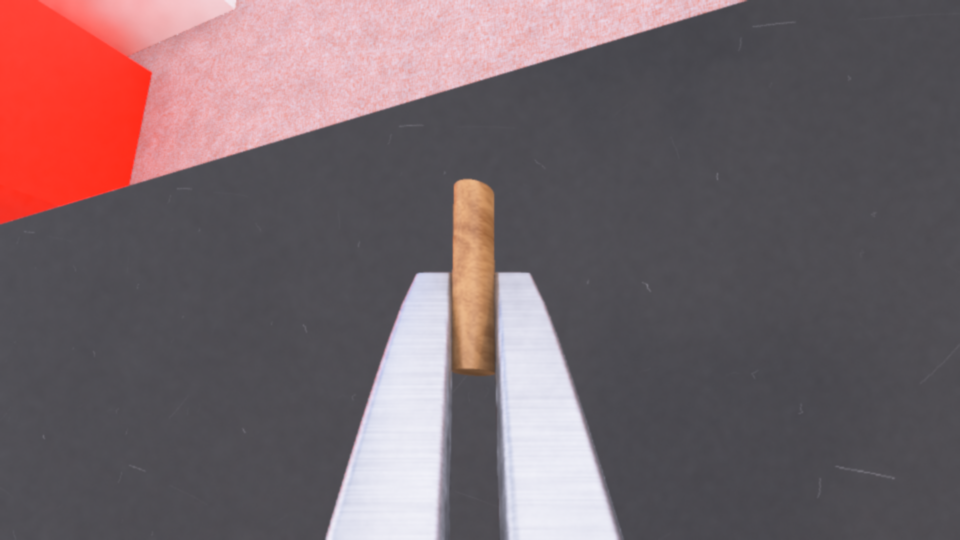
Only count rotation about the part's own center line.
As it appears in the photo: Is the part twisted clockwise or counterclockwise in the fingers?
counterclockwise

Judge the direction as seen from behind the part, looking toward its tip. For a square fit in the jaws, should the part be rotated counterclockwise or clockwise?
clockwise

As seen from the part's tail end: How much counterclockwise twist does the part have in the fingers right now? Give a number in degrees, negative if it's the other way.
25

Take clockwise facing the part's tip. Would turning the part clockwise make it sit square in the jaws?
no
